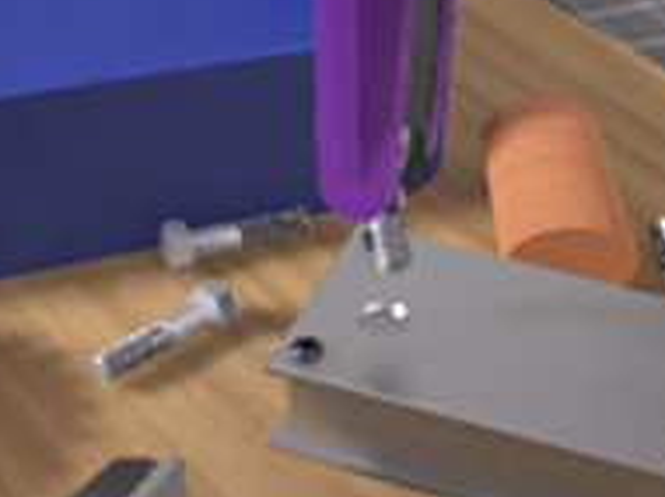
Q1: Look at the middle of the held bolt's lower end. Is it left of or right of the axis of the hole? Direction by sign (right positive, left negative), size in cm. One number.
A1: 0.1
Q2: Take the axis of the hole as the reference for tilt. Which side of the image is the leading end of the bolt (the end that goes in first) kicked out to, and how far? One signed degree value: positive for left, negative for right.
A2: -9°
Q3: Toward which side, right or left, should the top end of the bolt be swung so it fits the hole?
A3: right
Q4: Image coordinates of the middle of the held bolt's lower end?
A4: (395, 263)
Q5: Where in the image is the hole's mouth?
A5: (383, 318)
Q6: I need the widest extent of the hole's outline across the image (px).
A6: 41 px
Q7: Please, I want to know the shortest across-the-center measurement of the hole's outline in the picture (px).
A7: 26 px
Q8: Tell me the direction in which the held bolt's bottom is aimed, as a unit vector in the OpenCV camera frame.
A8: [0.08, 0.59, 0.81]
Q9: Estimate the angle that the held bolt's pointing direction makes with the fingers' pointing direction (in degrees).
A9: 15 deg
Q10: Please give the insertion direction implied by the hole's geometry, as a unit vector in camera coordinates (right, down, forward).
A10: [-0.07, 0.75, 0.66]
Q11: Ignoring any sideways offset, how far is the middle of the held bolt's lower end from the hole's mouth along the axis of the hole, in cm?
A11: 1.2 cm
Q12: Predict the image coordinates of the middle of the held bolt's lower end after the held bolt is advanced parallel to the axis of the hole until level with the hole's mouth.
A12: (392, 320)
